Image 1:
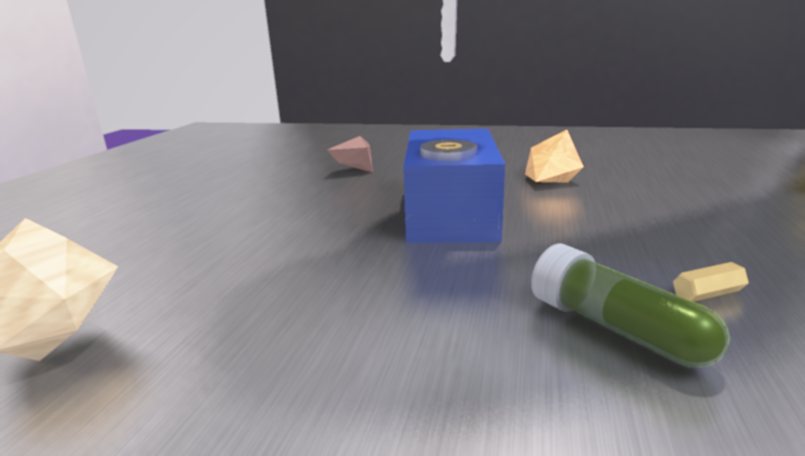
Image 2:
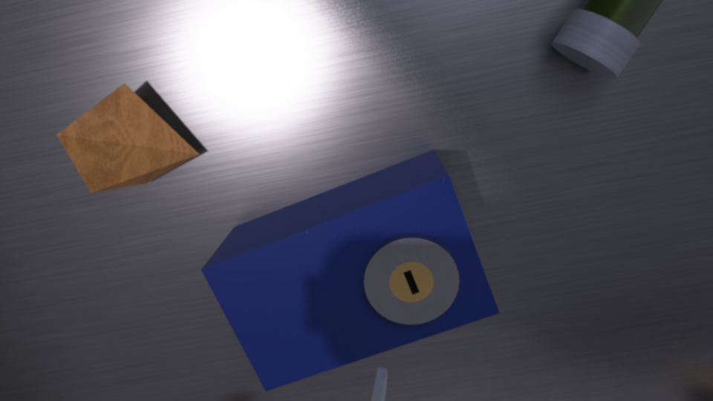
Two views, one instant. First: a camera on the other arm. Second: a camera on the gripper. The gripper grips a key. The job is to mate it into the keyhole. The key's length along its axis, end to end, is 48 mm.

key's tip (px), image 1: (447, 61)
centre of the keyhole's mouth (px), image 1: (448, 145)
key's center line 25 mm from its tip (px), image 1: (448, 7)
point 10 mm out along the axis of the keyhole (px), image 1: (448, 126)
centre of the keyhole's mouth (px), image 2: (411, 282)
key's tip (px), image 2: (383, 374)
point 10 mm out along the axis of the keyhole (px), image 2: (413, 297)
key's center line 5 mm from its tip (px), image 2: (380, 387)
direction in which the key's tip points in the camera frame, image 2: [0.15, -0.29, 0.94]
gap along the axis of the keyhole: 41 mm
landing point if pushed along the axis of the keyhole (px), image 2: (381, 294)
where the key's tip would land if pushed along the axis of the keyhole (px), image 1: (447, 141)
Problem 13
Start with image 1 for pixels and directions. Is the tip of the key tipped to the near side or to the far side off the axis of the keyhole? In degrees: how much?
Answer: near side, 7 degrees
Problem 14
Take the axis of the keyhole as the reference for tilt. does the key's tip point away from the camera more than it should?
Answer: no
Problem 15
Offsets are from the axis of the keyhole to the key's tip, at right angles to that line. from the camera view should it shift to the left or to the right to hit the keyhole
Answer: to the right
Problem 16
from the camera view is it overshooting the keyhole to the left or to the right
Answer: to the left
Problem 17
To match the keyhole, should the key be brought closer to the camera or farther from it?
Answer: Closer
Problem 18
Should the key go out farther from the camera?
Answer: No
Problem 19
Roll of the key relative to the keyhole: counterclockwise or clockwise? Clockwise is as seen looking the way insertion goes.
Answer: clockwise
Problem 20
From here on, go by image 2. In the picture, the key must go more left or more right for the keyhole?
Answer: More right
